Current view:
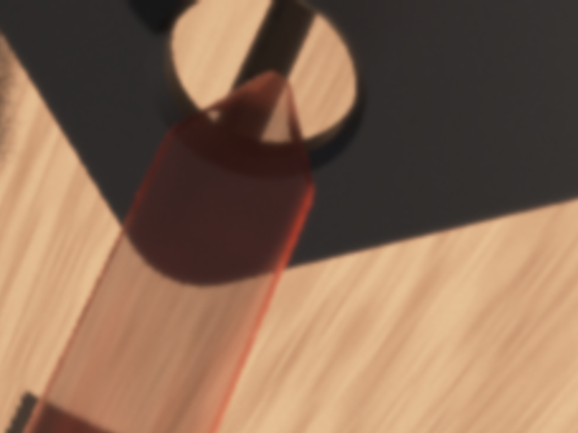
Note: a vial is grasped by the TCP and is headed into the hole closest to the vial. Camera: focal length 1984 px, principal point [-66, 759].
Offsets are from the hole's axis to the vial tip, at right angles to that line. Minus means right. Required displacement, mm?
1.6 mm
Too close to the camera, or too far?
Too close.
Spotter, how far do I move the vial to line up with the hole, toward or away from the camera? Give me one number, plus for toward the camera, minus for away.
-0.6 mm
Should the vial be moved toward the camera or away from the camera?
away from the camera
